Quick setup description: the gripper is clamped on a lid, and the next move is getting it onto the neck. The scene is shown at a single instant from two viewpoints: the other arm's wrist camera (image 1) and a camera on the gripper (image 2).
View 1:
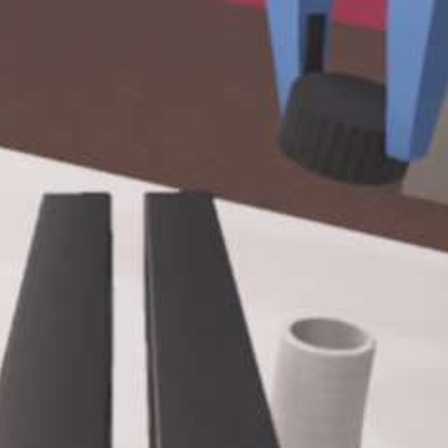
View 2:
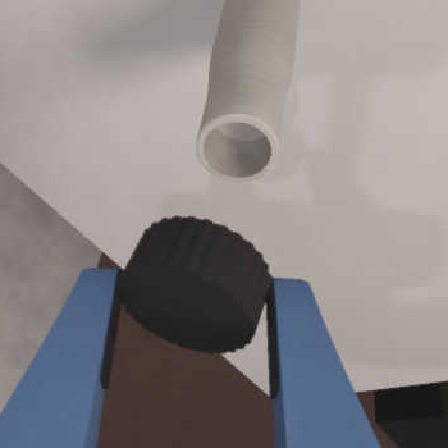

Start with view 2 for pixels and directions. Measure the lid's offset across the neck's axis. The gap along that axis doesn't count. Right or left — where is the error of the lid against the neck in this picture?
Left
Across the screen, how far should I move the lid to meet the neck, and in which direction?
2.8 mm to the right
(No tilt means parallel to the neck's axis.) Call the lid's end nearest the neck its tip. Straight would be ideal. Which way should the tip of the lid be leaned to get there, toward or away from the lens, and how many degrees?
Away from the lens, 2°
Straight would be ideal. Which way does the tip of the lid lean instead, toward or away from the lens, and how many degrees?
Toward the lens, 2°
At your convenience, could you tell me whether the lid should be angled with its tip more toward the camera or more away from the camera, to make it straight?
Away
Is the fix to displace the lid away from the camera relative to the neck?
Yes
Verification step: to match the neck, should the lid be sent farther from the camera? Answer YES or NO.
YES
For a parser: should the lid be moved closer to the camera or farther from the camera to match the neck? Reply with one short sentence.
It should be moved farther from the camera.
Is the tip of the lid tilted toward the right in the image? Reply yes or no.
yes
